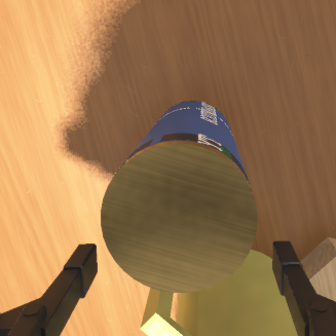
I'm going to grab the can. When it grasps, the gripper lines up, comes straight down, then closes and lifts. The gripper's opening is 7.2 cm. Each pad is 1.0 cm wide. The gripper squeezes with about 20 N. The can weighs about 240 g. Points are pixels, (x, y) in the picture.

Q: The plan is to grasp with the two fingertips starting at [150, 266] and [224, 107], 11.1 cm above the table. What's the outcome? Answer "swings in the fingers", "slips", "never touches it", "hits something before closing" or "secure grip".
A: secure grip
